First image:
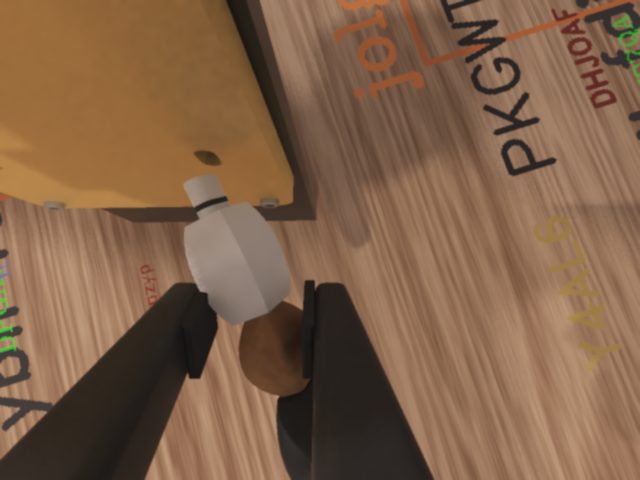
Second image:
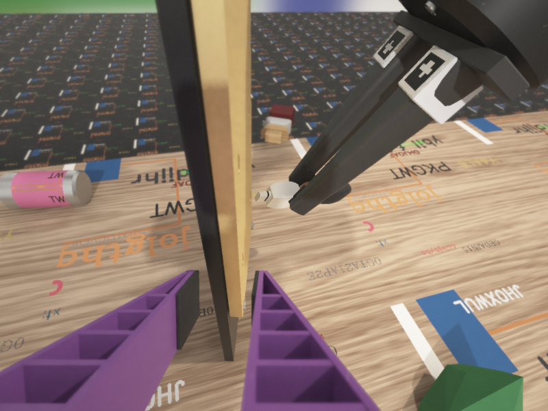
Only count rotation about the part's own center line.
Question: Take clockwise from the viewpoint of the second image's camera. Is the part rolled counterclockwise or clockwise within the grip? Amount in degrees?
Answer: clockwise, 19.7 degrees
